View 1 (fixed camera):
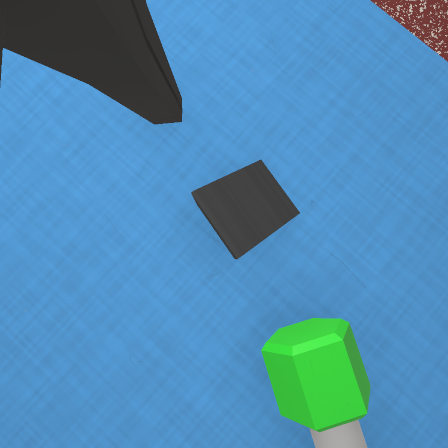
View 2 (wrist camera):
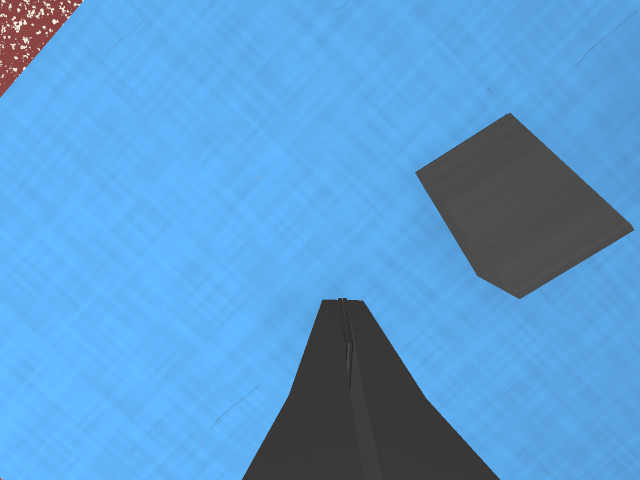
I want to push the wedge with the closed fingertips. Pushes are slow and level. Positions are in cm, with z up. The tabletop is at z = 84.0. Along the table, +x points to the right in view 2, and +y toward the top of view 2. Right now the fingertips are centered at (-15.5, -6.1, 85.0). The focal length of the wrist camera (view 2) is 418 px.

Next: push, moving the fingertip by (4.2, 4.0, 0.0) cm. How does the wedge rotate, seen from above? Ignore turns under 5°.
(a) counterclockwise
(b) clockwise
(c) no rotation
b

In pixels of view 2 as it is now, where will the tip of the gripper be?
(461, 207)
